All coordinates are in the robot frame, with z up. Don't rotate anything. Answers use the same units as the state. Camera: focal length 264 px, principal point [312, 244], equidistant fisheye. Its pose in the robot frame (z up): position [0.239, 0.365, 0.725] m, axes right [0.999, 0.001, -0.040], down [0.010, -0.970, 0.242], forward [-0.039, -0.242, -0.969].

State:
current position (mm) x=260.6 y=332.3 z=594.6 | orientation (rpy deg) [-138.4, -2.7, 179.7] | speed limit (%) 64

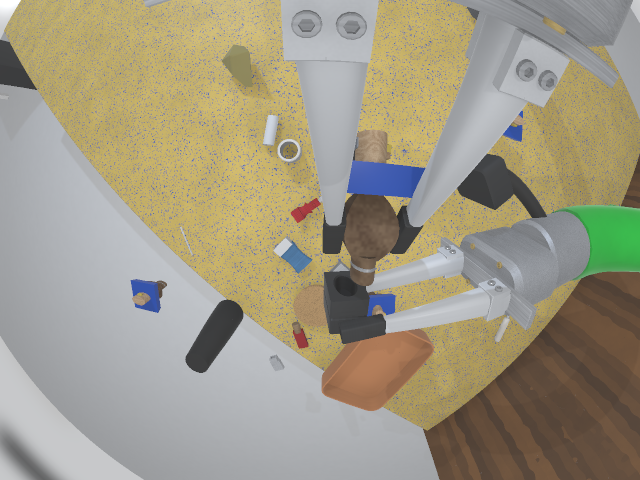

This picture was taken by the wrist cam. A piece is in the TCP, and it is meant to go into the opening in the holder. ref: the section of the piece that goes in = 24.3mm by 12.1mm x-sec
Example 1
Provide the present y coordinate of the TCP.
332.3 mm
